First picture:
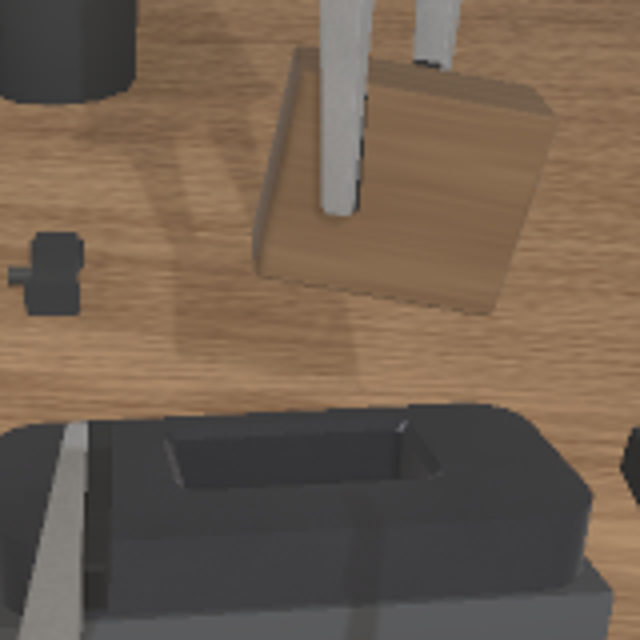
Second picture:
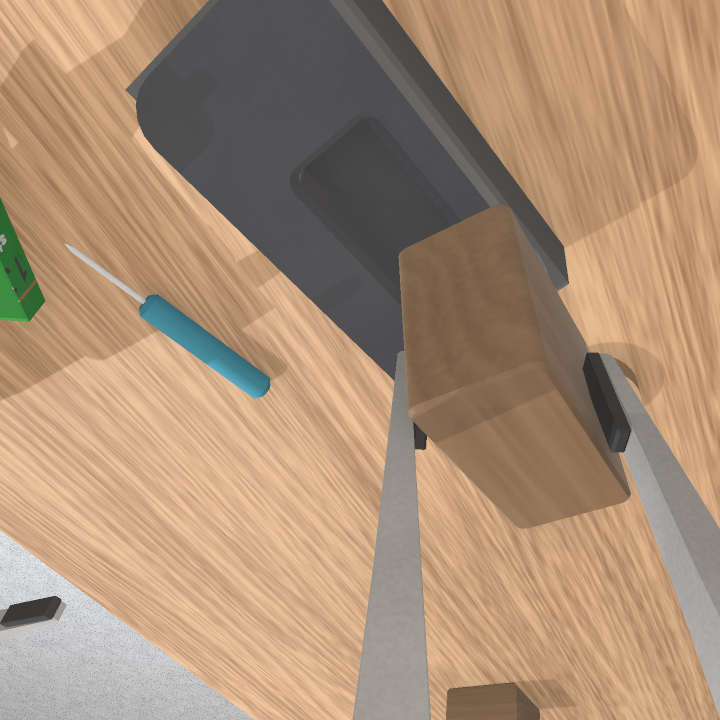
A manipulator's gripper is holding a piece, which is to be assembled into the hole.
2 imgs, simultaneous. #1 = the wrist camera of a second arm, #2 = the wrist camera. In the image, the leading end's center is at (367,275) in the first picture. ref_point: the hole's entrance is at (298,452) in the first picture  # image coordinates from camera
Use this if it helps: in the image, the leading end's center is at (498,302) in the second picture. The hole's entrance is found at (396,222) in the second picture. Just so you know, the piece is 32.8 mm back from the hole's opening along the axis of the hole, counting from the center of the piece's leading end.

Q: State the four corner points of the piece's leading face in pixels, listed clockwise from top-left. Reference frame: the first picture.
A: (253,235), (470,273), (490,317), (256,276)
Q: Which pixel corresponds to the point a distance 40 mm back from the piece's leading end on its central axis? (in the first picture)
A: (422,84)
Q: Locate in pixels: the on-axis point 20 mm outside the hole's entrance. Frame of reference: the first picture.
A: (303,362)
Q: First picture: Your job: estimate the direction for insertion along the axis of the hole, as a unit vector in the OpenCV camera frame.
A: [0.02, 0.90, 0.43]
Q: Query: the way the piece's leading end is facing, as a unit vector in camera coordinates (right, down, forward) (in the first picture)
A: [-0.16, 0.85, 0.51]
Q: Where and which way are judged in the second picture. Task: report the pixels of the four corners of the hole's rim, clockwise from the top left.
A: (292,180), (371,113), (493,261), (416,312)
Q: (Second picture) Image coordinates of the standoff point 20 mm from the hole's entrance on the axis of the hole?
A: (397,261)
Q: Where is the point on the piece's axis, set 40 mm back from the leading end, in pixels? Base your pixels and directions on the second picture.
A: (528,457)
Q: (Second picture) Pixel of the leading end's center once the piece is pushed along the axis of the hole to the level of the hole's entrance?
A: (480,233)
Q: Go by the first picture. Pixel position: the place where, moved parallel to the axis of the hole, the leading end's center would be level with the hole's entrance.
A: (357,418)
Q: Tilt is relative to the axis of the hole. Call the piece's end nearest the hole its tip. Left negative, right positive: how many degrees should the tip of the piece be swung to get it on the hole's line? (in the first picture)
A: 11°
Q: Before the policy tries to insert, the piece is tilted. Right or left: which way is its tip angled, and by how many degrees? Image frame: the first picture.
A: Left, 11 degrees
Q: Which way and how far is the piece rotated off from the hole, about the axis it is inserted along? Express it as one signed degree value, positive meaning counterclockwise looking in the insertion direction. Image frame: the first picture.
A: -8°
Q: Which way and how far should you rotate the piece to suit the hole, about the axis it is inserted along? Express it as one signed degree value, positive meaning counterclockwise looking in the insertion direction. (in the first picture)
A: +8°
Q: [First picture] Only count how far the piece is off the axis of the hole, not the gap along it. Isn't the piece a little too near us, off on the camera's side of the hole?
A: No
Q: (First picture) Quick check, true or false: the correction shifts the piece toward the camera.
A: True
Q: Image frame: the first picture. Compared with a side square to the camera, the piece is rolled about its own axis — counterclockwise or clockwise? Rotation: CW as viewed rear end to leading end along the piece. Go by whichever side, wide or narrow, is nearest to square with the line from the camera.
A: Counterclockwise
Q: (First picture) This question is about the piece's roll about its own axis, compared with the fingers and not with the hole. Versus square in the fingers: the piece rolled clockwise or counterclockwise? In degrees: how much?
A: Counterclockwise, 32°
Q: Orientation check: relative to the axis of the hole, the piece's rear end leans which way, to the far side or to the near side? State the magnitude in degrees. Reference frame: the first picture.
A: Near side, 3°
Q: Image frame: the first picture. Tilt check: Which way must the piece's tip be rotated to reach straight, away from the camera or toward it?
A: The tip must be rotated 3° toward the camera.
